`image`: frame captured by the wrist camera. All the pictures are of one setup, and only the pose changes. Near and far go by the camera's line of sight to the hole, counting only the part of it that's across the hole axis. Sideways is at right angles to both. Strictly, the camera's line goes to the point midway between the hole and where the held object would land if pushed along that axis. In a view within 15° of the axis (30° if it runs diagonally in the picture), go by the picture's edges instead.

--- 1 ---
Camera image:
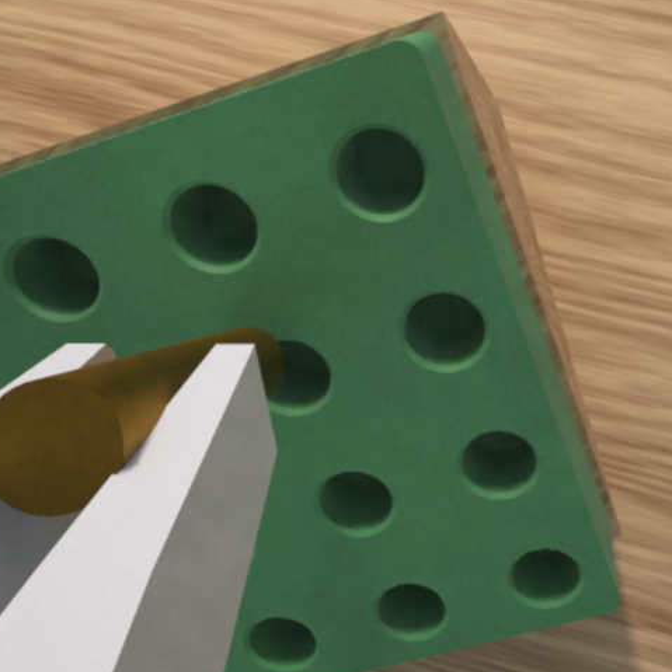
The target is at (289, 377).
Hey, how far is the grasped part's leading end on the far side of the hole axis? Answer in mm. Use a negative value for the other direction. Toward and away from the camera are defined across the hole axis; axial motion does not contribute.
-2.9
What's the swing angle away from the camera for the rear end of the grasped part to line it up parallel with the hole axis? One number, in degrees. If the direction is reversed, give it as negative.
20
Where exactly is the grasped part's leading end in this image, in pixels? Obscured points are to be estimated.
(247, 363)
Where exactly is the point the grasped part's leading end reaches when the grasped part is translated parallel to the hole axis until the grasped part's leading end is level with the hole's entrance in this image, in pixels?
(260, 346)

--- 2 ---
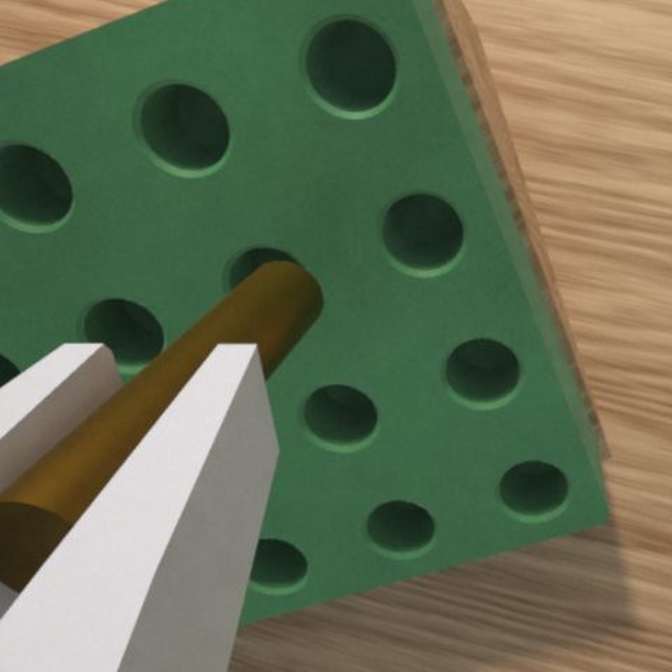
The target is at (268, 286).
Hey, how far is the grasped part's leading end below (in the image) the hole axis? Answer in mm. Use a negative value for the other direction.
-3.0
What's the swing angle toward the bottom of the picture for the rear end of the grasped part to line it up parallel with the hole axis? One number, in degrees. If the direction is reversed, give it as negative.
-1
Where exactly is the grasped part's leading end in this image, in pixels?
(286, 295)
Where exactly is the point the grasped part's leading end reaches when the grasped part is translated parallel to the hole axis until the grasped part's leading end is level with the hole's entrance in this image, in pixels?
(303, 272)

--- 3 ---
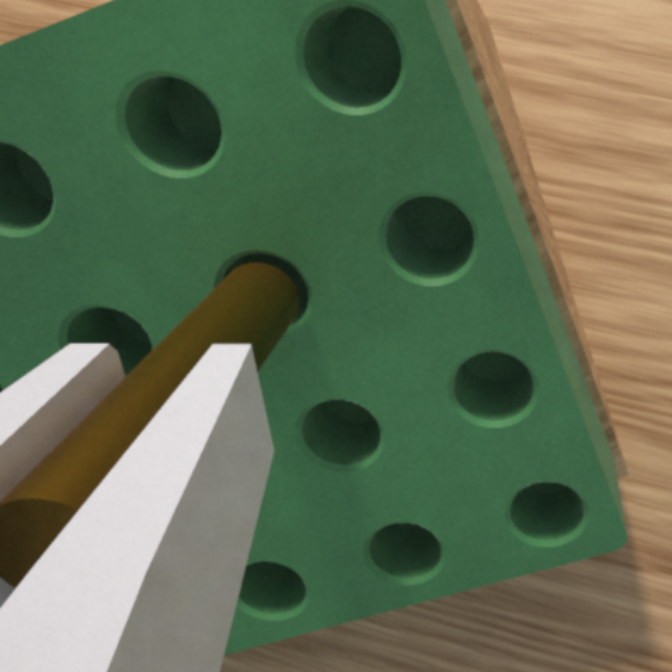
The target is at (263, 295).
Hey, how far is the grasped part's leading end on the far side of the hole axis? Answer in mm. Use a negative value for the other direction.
0.0
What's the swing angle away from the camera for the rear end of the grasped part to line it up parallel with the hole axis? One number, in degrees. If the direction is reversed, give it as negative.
0
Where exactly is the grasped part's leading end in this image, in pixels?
(261, 297)
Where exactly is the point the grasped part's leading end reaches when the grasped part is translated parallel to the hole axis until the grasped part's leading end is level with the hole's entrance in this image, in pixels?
(263, 295)

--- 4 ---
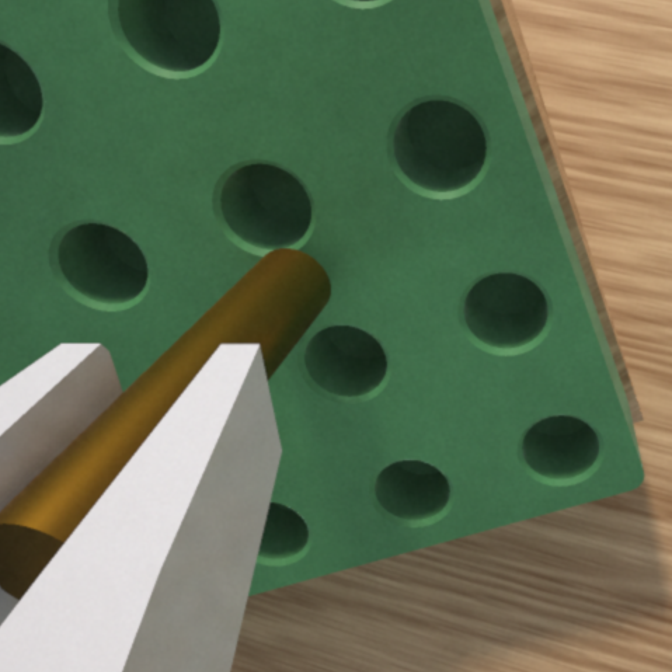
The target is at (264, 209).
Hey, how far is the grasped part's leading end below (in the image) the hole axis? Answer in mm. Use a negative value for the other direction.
13.0
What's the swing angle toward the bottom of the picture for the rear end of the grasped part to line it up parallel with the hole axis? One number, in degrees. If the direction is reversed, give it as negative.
-6
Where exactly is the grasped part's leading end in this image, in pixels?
(294, 282)
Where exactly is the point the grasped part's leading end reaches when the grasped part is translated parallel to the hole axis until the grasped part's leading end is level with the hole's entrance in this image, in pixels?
(296, 279)

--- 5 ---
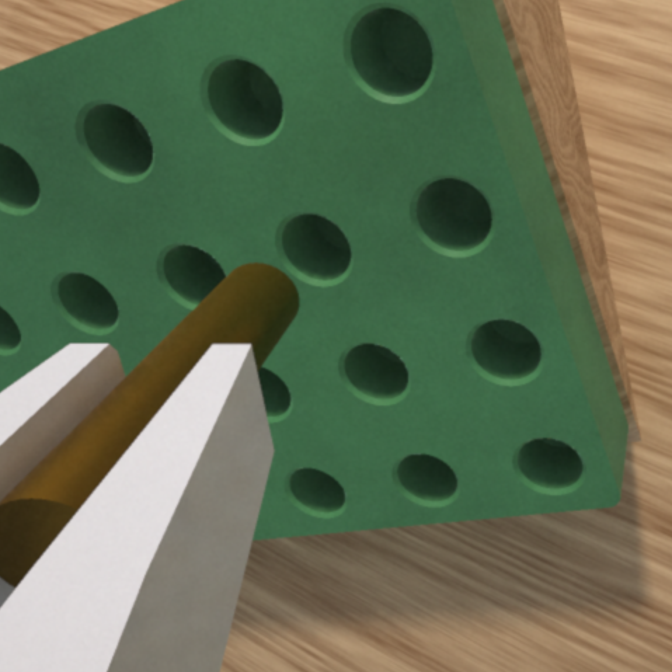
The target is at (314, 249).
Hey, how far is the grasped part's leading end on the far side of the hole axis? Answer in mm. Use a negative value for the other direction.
-2.8
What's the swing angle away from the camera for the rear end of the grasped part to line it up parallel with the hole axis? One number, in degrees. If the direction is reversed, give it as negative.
12
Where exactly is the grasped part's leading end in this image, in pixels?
(261, 297)
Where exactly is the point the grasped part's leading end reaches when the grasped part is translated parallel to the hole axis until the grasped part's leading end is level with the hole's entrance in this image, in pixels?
(321, 241)

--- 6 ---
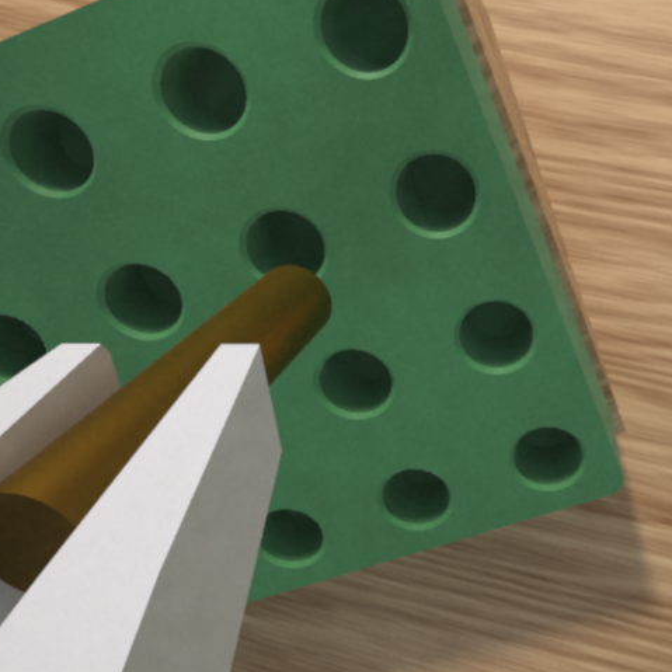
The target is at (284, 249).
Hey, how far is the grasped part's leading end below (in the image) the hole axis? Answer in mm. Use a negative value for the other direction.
4.2
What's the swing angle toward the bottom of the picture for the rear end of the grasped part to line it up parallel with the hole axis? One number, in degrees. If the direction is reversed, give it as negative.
-1
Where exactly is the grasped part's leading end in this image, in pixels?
(295, 300)
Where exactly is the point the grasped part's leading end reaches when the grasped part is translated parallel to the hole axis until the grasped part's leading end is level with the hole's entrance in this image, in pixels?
(319, 269)

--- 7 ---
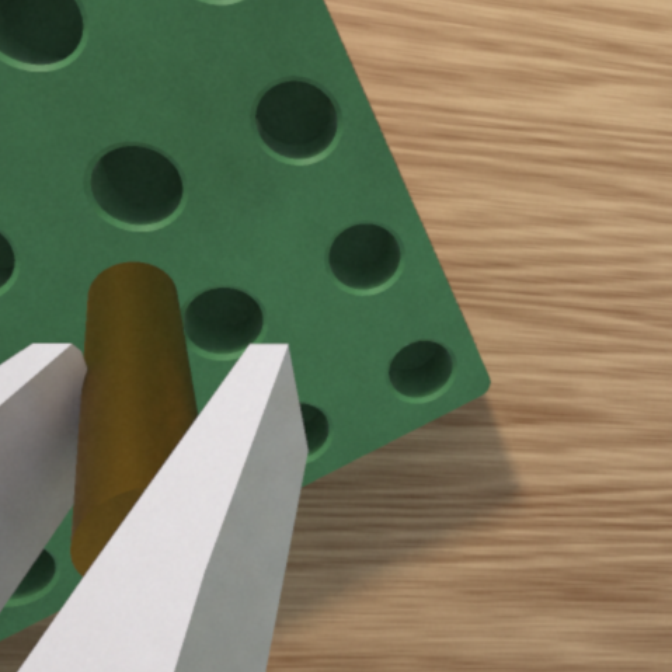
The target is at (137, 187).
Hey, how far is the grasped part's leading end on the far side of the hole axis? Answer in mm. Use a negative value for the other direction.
12.8
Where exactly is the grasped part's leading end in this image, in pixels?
(133, 297)
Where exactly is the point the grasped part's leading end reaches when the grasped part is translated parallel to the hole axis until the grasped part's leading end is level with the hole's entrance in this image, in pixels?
(148, 259)

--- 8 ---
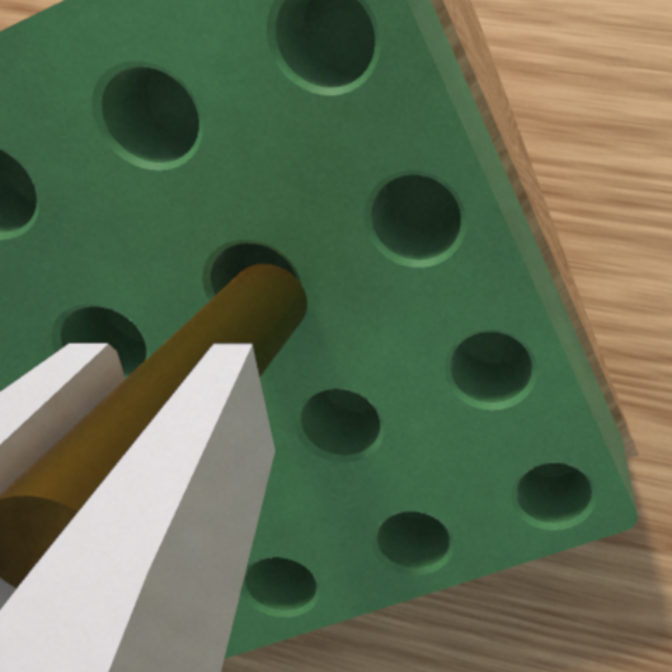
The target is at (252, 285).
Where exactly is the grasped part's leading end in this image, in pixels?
(269, 299)
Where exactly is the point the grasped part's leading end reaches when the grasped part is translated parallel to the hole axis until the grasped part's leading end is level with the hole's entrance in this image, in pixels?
(270, 298)
